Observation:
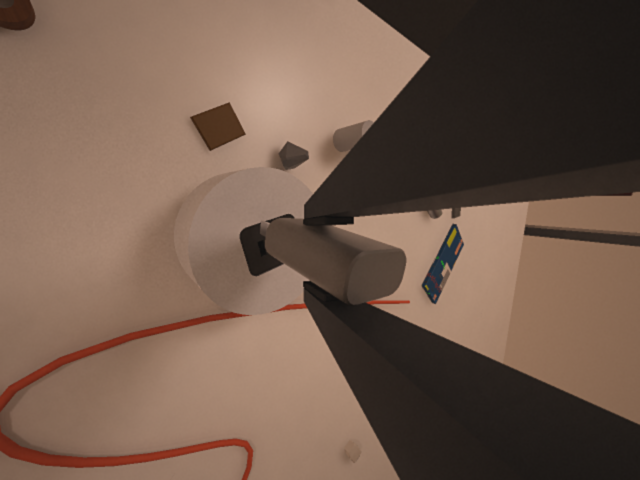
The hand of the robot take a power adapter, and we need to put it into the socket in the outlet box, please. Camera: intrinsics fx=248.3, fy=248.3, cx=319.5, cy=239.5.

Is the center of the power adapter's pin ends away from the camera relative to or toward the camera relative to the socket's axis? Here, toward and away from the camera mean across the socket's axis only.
toward

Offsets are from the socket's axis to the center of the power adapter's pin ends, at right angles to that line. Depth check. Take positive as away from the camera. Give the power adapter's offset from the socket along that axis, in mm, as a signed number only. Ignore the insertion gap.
-5.0

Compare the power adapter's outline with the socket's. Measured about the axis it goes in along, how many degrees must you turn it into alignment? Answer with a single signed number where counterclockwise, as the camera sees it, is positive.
+18 degrees

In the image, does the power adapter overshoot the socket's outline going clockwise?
Yes.

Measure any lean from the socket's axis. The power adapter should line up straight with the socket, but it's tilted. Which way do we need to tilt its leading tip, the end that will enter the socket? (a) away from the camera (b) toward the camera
a

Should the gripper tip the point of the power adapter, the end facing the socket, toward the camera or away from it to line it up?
Away from it

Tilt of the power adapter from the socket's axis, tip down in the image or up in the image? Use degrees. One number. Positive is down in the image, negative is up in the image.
-7

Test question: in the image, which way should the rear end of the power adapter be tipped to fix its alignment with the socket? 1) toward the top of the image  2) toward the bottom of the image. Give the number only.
1

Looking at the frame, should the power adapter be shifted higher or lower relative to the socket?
Lower

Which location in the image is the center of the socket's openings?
[273, 244]

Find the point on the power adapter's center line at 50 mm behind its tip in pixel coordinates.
[344, 260]

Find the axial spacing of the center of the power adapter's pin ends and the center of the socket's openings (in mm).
4.4 mm

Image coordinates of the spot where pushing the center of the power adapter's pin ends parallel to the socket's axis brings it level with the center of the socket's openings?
[269, 226]
